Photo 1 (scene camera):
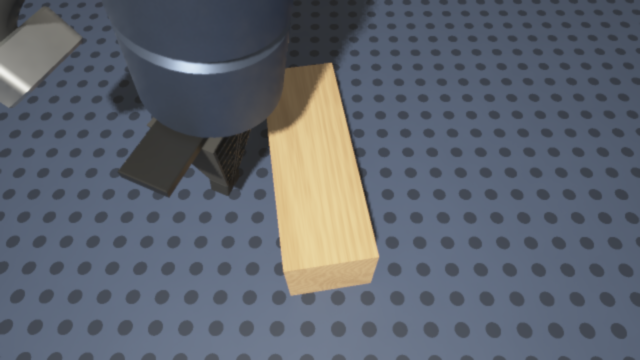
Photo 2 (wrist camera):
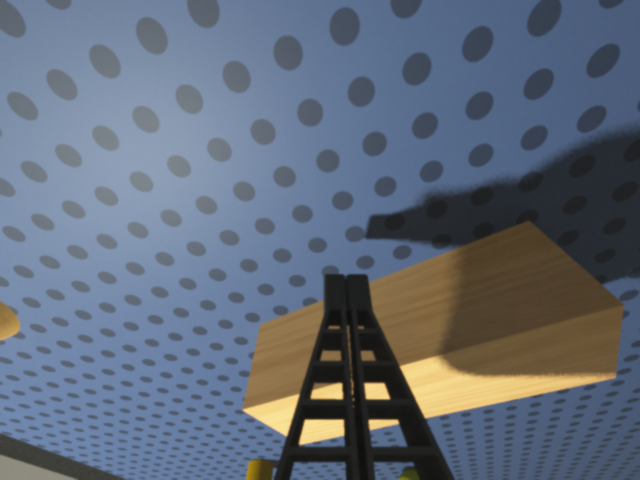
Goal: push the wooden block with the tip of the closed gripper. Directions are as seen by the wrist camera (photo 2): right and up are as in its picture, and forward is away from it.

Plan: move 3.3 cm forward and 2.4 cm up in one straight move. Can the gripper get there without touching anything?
No.

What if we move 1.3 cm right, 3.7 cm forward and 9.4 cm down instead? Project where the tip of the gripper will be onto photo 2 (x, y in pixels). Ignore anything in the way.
[361, 441]

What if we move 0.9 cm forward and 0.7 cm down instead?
[343, 295]
